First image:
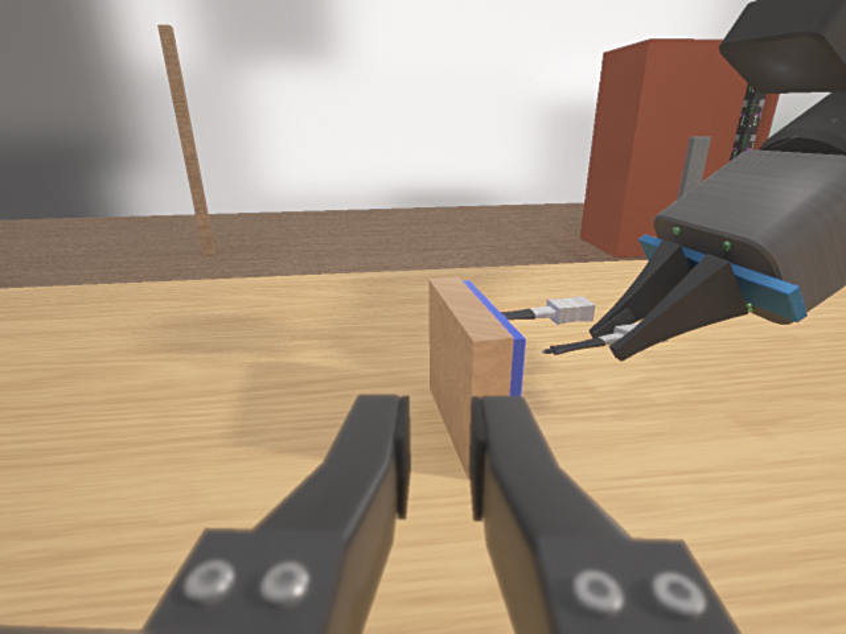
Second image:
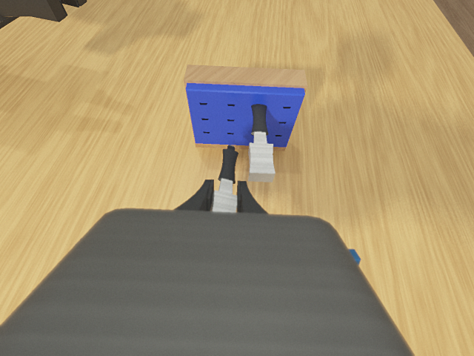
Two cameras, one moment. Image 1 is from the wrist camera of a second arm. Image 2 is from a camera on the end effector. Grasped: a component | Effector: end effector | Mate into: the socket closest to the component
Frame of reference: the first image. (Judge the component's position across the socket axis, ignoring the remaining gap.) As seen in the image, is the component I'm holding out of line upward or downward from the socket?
upward
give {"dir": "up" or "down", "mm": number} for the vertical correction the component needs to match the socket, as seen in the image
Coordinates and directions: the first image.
{"dir": "down", "mm": 1.2}
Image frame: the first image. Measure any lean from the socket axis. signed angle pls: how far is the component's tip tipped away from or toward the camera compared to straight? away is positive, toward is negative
+6°
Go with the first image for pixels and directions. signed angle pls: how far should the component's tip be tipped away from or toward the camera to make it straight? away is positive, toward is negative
-6°
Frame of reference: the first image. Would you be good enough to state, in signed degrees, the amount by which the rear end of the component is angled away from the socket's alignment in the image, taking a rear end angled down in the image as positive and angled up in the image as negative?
-4°
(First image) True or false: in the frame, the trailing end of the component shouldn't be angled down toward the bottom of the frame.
False
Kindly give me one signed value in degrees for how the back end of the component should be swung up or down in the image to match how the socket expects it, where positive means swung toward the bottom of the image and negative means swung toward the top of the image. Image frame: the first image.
+4°
